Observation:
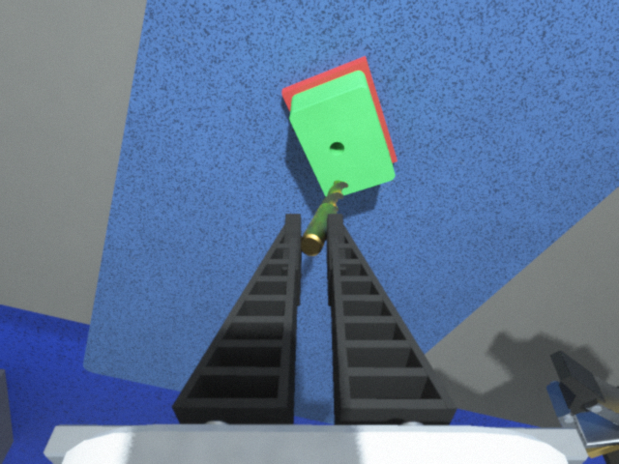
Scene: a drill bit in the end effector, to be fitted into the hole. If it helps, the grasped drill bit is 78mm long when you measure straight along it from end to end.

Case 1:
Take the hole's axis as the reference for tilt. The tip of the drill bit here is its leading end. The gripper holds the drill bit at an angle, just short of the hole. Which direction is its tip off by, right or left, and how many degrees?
Right, 8 degrees
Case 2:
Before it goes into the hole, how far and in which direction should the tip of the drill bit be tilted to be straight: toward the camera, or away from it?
21° toward the camera
